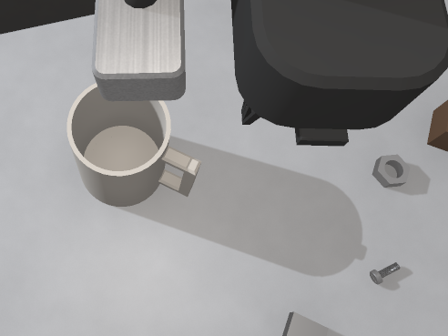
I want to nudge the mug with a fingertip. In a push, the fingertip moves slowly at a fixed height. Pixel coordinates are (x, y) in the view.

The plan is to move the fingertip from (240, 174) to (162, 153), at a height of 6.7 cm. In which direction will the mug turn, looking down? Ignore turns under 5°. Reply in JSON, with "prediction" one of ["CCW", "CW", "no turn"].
{"prediction": "no turn"}
